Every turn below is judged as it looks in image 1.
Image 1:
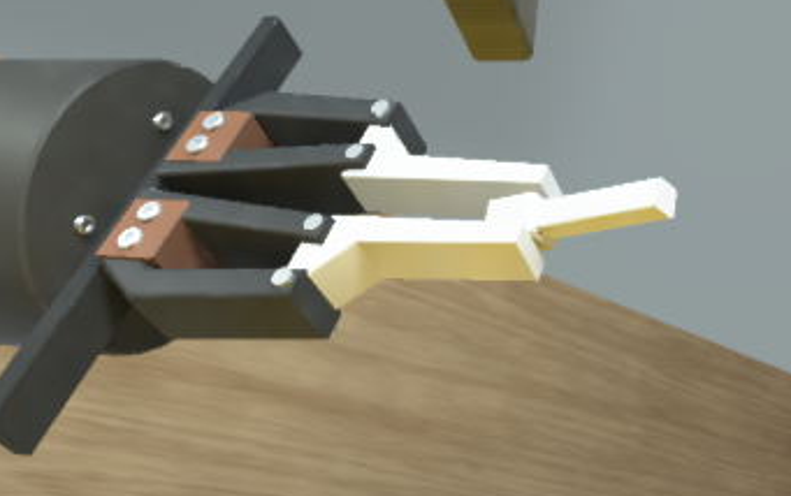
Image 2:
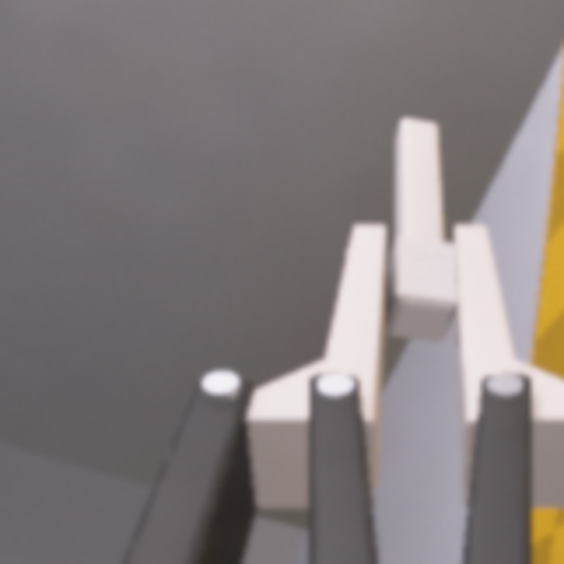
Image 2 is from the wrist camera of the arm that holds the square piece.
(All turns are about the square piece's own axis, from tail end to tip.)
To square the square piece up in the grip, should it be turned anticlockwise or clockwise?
clockwise
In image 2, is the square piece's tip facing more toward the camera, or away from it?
away
